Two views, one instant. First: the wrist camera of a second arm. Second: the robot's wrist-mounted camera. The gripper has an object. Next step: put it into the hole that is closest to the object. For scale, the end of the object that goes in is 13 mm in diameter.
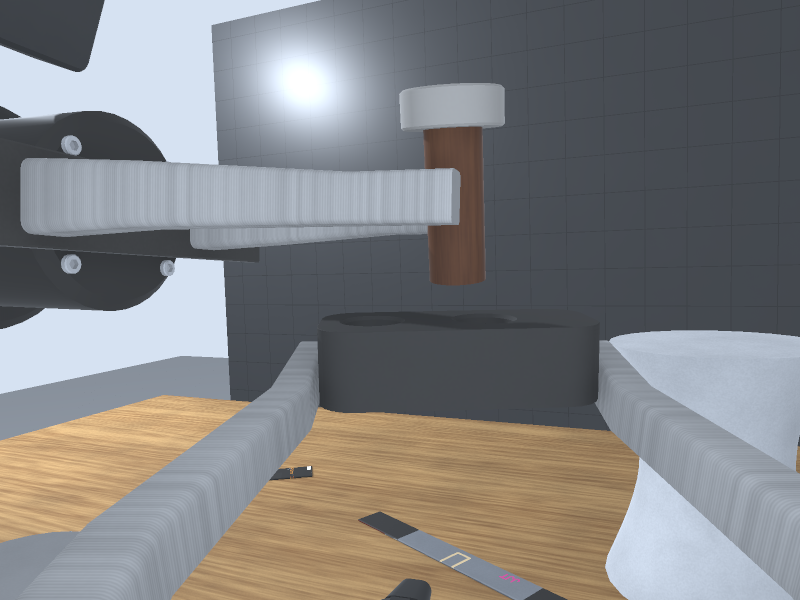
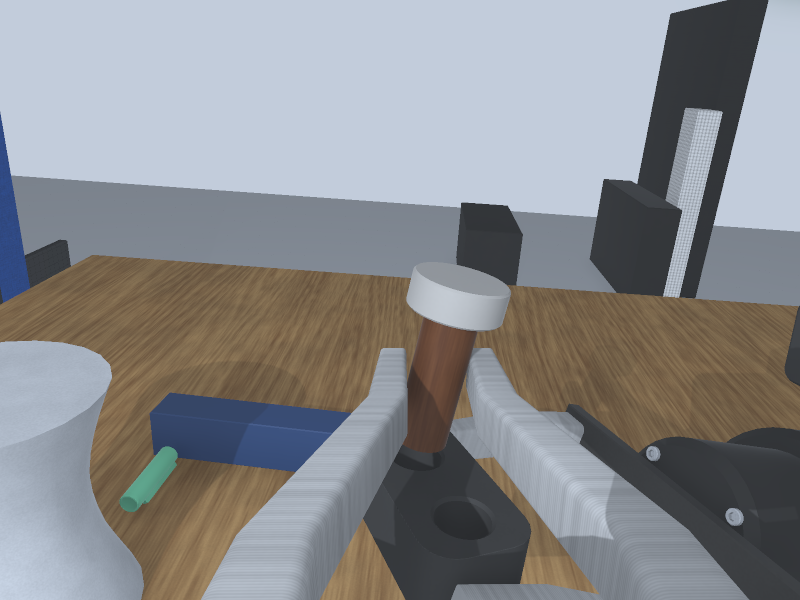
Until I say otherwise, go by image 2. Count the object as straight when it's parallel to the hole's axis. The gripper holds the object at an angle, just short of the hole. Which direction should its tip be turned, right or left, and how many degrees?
Right, 6 degrees

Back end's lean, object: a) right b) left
a

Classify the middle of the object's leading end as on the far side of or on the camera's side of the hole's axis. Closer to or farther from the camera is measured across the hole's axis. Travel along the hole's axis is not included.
Camera's side

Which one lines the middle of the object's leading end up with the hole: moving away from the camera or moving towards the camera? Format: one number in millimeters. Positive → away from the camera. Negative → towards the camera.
6.3
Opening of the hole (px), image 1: (484, 318)
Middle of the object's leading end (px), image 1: (457, 279)
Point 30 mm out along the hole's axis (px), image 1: (484, 185)
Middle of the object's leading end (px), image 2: (420, 437)
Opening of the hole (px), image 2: (416, 453)
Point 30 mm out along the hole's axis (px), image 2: (431, 348)
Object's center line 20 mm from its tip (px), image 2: (439, 365)
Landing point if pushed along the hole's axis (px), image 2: (416, 468)
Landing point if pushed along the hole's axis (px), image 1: (457, 317)
